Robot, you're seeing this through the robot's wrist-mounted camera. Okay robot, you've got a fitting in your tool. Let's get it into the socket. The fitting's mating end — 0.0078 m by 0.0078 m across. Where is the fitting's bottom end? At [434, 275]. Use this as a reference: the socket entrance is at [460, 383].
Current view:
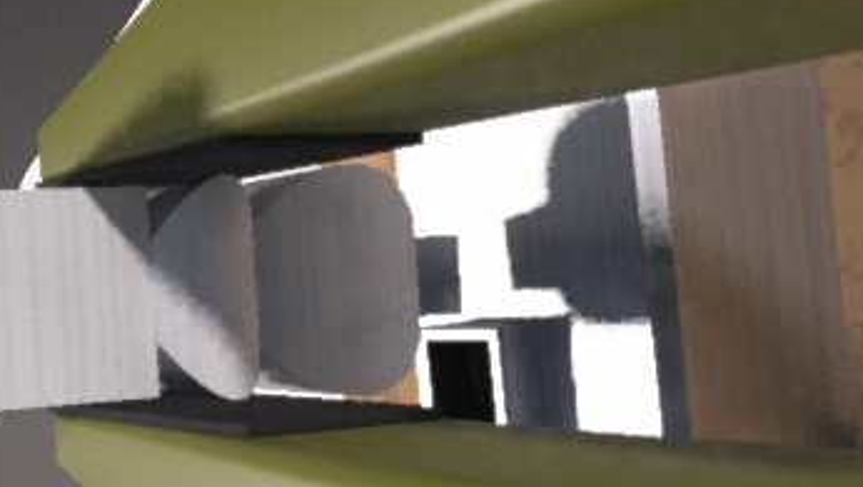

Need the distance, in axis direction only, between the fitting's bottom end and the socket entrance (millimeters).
1.7 mm
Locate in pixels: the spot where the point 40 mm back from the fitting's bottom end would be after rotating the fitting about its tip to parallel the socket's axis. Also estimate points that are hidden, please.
[82, 314]
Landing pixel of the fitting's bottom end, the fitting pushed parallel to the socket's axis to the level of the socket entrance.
[448, 273]
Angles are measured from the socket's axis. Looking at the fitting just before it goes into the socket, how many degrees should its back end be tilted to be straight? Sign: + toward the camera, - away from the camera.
+2°
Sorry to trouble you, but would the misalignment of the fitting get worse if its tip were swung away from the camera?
No
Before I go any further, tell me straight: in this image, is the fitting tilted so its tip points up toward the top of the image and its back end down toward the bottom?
No
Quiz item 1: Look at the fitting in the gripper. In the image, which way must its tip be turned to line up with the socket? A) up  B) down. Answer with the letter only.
A
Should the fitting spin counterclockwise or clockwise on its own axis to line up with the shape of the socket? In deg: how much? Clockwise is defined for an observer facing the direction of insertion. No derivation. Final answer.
0°
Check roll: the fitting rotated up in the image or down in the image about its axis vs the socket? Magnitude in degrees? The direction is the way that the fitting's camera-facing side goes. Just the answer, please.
0°
